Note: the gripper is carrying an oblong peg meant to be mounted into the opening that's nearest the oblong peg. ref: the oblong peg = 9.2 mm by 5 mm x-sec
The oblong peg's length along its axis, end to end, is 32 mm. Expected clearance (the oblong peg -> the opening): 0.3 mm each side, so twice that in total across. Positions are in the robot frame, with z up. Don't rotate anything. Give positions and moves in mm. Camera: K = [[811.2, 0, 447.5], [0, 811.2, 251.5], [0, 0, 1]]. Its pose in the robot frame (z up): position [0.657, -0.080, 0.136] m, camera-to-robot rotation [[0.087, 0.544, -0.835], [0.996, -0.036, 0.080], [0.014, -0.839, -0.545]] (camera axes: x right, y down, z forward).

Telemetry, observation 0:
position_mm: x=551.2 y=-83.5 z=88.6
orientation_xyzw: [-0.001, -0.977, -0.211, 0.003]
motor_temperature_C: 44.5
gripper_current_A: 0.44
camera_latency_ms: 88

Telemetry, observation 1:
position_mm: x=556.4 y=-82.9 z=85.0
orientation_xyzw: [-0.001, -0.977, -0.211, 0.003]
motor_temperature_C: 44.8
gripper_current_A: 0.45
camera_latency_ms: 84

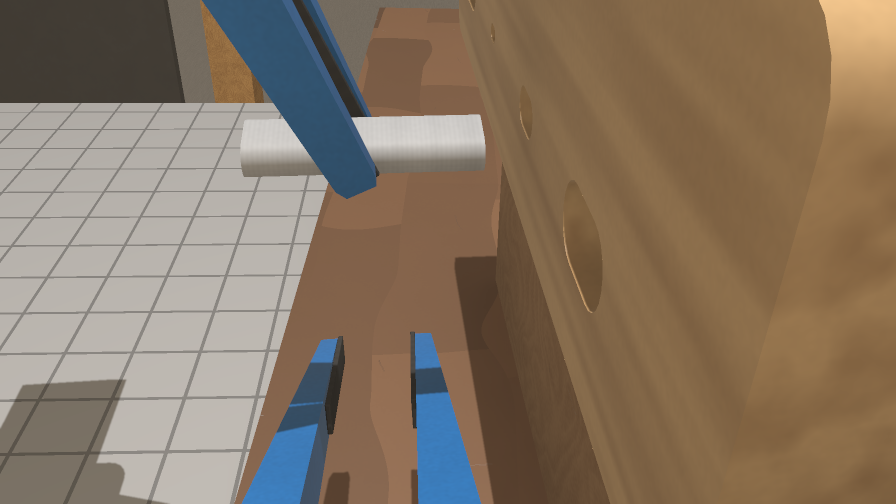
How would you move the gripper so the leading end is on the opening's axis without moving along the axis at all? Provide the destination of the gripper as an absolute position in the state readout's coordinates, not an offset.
x=556.3 y=-82.9 z=89.3
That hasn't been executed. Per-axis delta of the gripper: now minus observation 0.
x=5.2 y=0.6 z=-3.6
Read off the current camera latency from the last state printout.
84 ms
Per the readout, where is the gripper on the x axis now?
556.4
